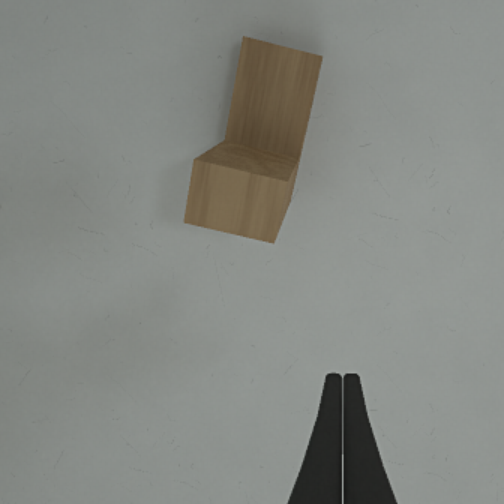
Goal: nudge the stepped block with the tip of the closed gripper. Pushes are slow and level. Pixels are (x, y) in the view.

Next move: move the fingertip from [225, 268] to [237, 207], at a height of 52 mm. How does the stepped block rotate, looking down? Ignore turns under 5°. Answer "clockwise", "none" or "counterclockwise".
none
